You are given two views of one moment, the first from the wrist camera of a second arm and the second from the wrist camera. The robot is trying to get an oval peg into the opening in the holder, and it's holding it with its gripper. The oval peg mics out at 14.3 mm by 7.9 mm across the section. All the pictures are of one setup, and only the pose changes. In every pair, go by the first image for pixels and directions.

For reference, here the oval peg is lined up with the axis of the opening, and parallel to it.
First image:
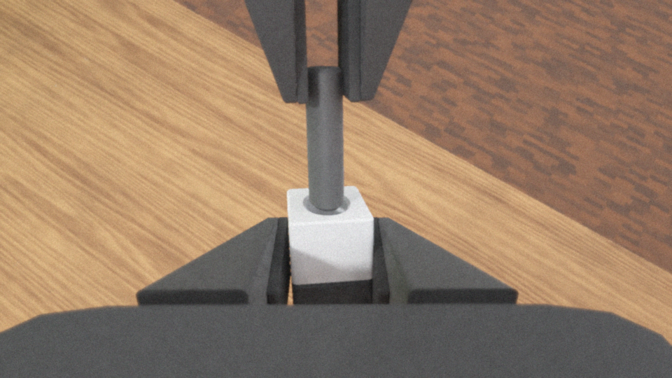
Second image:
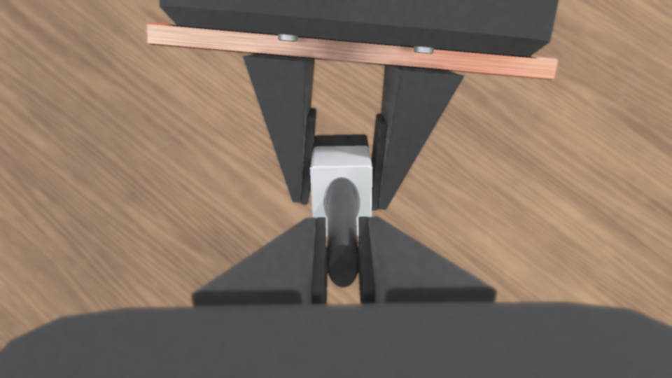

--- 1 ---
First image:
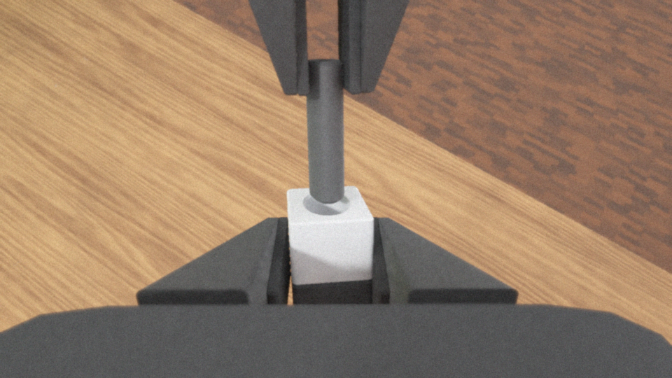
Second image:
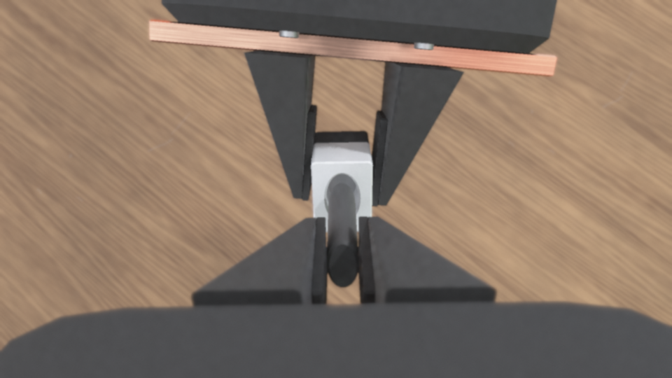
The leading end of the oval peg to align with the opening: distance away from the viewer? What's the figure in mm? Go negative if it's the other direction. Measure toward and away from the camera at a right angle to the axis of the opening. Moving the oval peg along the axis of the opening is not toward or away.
-0.7
